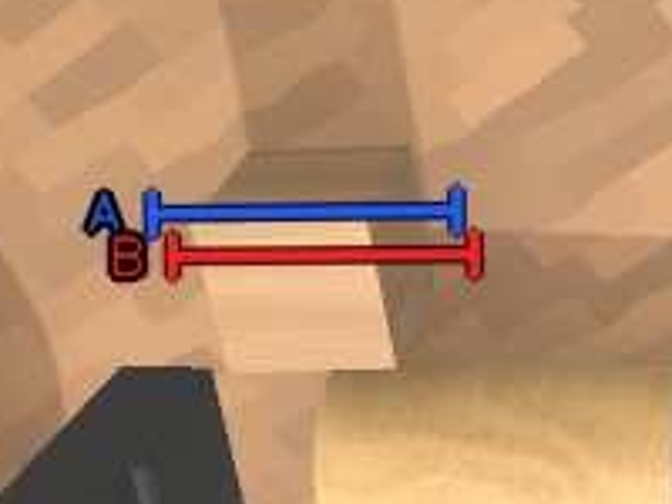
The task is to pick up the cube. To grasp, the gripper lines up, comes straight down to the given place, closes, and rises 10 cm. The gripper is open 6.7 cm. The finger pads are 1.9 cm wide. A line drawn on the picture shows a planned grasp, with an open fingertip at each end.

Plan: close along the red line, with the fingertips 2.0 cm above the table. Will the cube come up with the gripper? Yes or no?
Yes
